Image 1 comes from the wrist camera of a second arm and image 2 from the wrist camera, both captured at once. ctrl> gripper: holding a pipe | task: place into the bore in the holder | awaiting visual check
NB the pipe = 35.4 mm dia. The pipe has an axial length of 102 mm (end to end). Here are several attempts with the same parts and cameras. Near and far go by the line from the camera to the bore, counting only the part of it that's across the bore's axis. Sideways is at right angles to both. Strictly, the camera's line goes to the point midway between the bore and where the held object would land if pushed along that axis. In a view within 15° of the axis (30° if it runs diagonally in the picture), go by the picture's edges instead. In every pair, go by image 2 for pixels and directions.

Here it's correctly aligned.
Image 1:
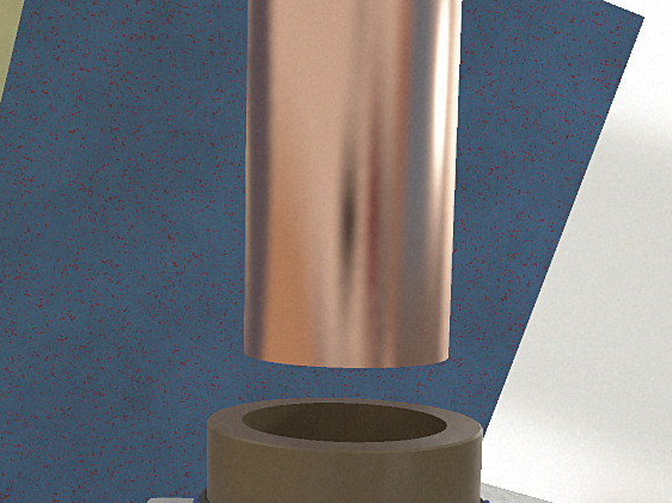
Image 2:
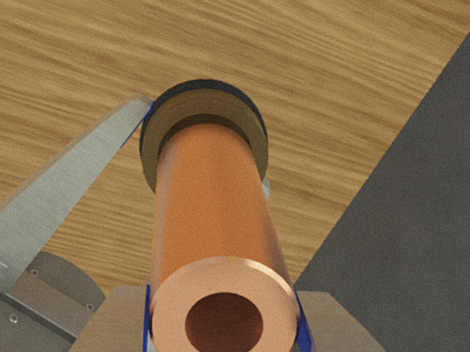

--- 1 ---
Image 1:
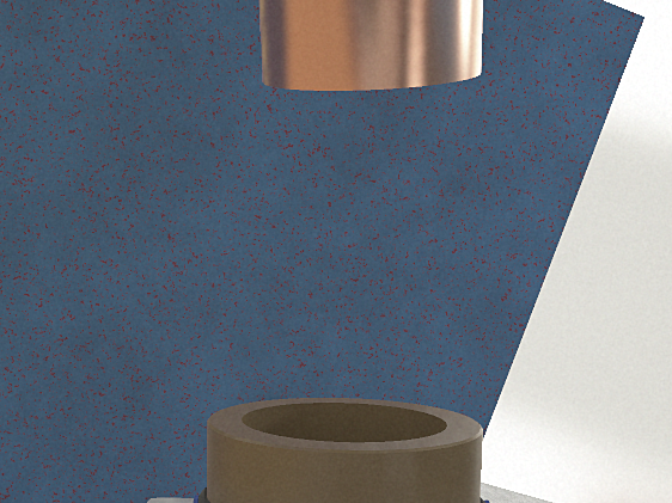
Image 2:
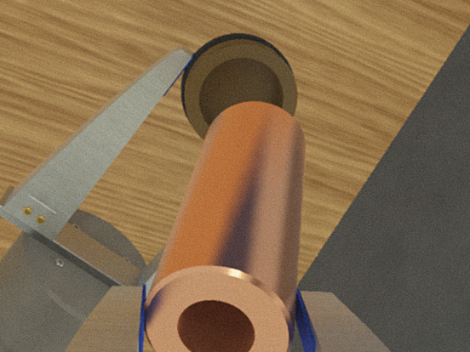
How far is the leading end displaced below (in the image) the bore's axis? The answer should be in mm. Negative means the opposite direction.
5.2
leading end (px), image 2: (254, 148)
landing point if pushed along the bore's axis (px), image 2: (239, 111)

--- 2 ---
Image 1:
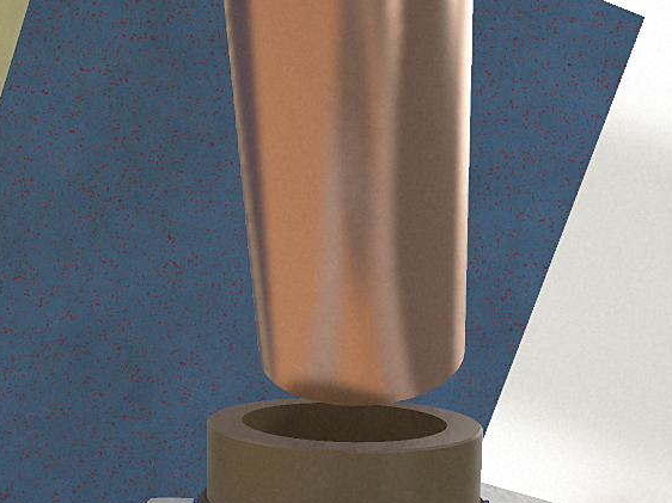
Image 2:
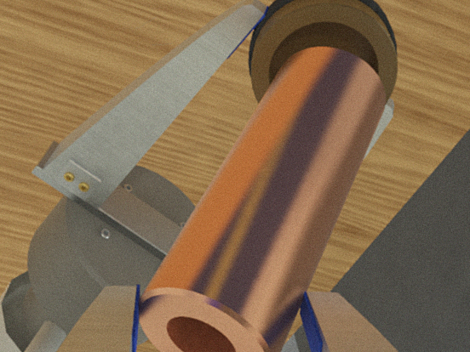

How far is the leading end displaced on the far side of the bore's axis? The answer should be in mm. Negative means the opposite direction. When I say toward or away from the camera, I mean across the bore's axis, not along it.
2.4
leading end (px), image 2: (329, 93)
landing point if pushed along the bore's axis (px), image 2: (327, 79)

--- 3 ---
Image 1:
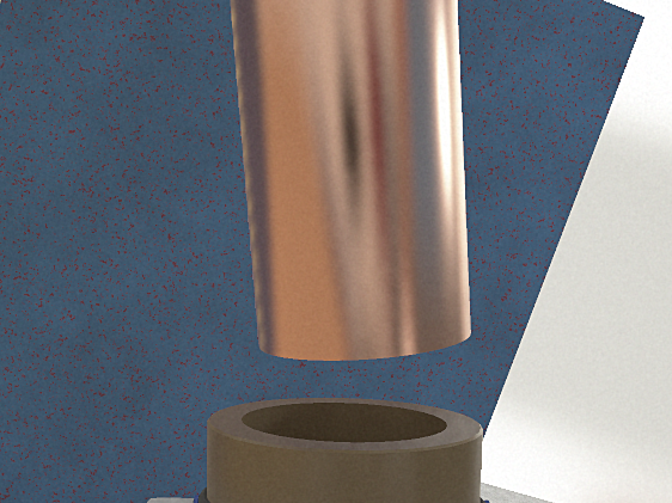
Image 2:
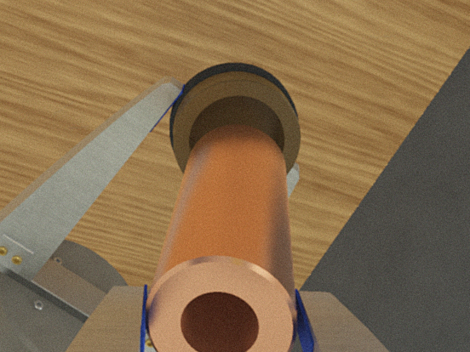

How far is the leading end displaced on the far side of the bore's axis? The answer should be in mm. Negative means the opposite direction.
5.7
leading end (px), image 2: (236, 171)
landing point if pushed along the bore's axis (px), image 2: (232, 157)

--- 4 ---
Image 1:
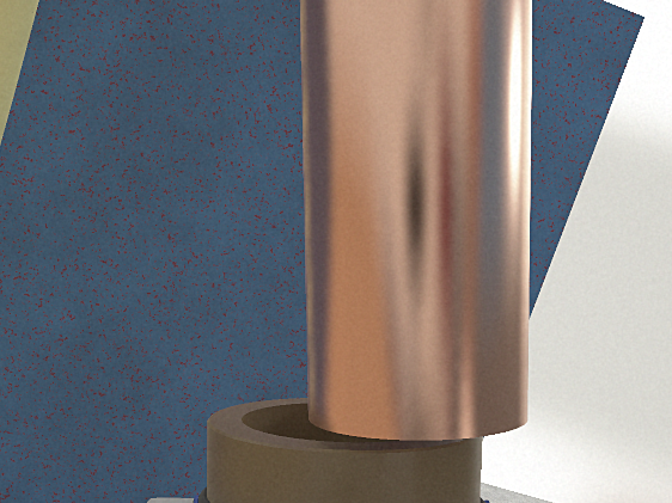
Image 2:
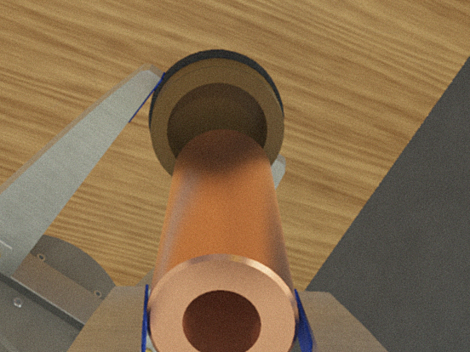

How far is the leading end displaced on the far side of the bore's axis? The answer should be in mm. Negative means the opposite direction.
16.0
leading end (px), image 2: (222, 175)
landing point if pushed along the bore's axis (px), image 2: (221, 172)

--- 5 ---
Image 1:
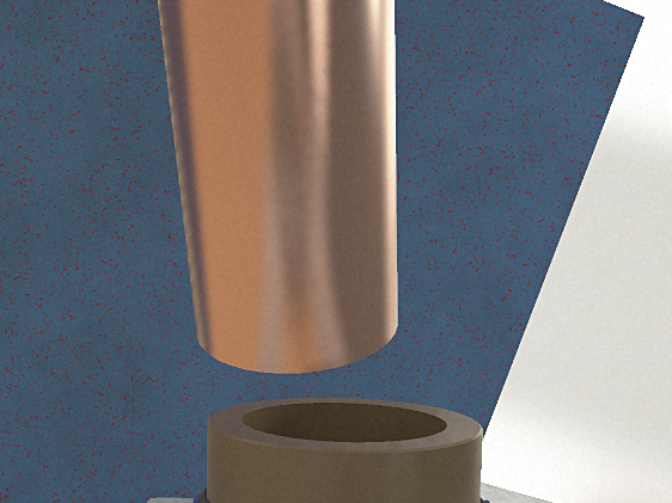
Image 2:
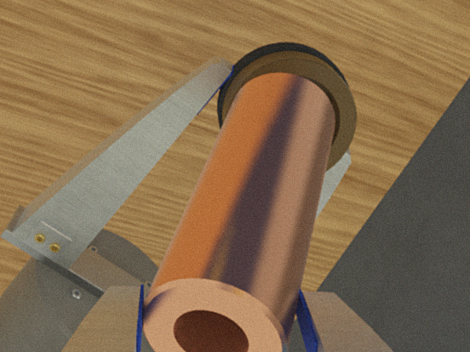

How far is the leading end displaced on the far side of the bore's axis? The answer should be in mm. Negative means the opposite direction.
-8.5
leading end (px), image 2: (281, 119)
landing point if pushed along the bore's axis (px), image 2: (275, 105)
